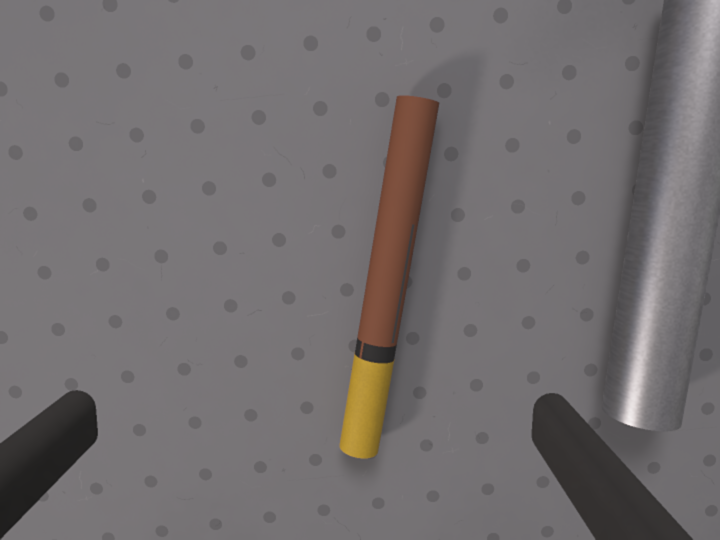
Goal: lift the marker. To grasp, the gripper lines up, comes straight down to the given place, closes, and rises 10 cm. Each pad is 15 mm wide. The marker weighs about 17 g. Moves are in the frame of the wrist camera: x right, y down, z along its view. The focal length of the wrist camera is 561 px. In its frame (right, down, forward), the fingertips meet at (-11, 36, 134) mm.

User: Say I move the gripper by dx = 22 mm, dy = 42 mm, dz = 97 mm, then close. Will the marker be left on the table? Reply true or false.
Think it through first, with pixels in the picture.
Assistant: Open fingertips: (260, 459) and (512, 460)
Their height above the table: 9 mm
Way in: clear.
The fingers overlap it by 7 mm from their tips.
They only catch its edge, so the first finger pushes it aside.
Answer: true

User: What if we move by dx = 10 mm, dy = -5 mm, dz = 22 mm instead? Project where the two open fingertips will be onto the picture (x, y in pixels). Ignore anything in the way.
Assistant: (168, 379) and (541, 382)

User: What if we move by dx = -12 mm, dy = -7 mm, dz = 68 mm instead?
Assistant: (152, 348) and (440, 350)
